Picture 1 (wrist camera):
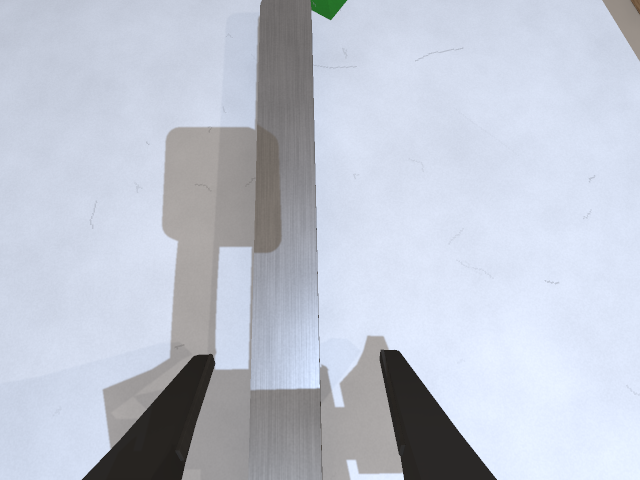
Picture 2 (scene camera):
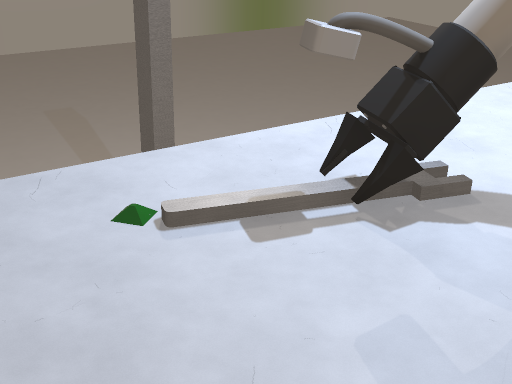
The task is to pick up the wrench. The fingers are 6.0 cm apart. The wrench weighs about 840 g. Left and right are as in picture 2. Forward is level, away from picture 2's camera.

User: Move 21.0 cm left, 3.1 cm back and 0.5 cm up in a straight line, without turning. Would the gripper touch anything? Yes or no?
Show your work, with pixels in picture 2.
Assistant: Path of the gripper's tip: (337, 187) to (97, 191)
Height above the table: 1.0 cm to 1.5 cm
After 7.5 cm, a finger hits the wrench at (273, 198).
Answer: Yes
